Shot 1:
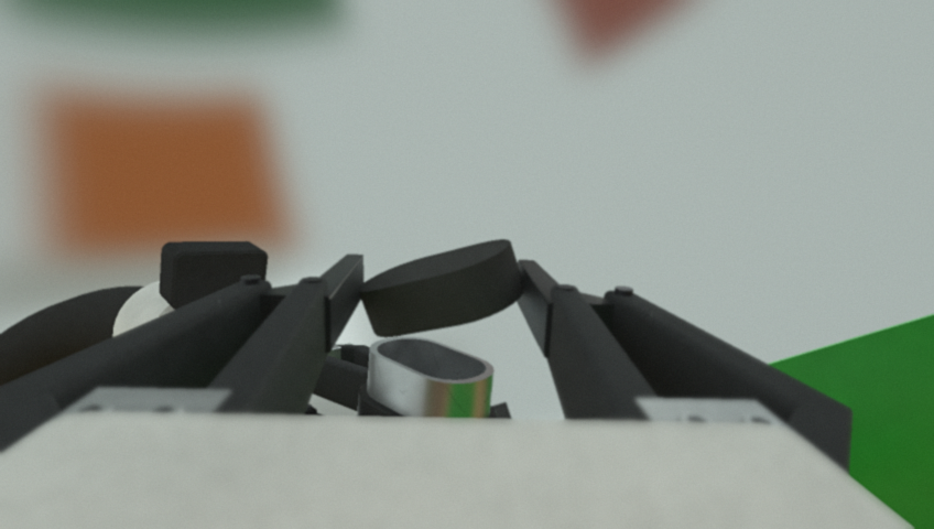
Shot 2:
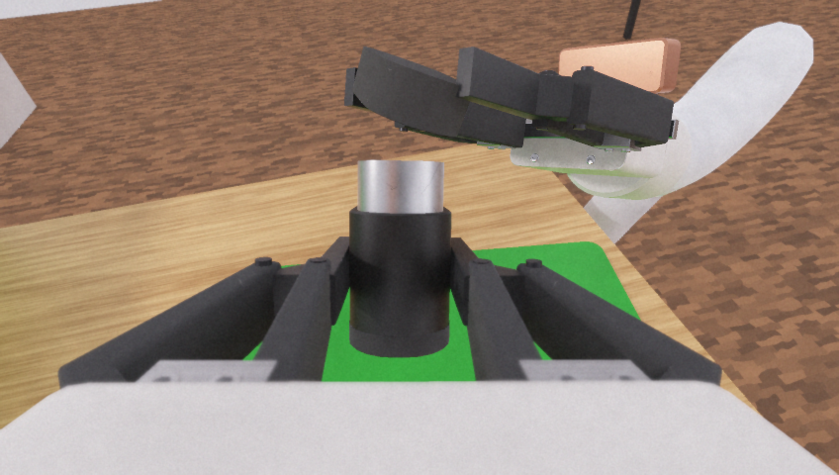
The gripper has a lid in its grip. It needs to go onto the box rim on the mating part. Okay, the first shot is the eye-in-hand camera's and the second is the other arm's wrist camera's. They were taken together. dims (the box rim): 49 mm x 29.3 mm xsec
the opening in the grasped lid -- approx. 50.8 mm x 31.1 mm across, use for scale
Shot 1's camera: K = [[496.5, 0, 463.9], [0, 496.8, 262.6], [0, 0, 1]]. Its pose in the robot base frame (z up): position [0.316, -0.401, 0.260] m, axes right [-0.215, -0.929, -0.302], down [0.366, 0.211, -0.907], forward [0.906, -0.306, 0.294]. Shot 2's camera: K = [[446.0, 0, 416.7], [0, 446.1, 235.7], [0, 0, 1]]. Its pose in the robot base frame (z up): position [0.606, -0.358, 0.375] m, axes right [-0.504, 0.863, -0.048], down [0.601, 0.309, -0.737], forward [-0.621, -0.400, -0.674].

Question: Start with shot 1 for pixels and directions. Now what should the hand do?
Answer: Swing the lid's tail end 23.6 degrees to the right and 2.1 degrees away from the viewer, pivoting on its leading end. Twist it 18.3 degrees clockwise, as seen from its tail end. Move the lid 4.8 mm to the left and 5.0 mm away from the viewer. Then slide it straight on.

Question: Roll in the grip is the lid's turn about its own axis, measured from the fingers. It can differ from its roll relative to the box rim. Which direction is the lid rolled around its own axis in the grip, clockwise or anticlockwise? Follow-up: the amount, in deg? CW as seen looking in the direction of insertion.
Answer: 24.8 degrees clockwise
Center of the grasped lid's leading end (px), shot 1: (448, 309)
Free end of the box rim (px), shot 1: (430, 357)
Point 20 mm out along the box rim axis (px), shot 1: (434, 303)
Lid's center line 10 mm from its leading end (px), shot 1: (438, 282)
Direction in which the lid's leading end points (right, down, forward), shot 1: [0.31, 0.93, 0.19]
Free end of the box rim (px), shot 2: (401, 163)
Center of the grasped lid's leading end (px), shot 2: (402, 111)
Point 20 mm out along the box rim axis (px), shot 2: (401, 106)
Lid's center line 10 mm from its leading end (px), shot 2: (411, 84)
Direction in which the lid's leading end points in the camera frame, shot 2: [-0.32, 0.87, 0.38]
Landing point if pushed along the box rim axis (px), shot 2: (402, 163)
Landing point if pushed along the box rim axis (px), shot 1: (443, 363)
